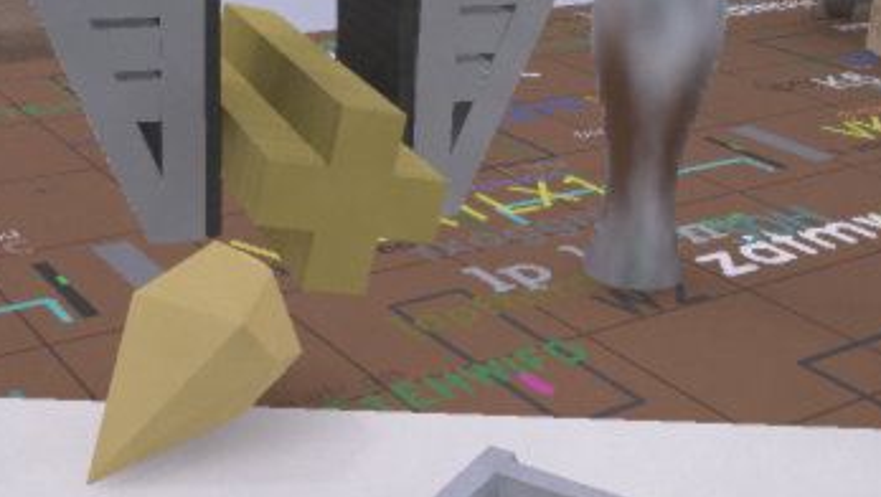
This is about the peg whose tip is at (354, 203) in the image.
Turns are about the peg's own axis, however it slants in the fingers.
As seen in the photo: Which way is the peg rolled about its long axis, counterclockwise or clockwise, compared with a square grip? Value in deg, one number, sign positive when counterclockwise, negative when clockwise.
-11.7
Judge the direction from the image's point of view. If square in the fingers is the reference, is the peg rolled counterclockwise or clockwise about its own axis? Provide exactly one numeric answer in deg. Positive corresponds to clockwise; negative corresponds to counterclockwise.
11.7
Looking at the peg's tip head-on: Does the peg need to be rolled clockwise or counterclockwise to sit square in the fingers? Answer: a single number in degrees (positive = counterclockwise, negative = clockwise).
11.7
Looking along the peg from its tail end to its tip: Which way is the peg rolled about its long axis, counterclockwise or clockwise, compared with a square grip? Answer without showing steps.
Counterclockwise
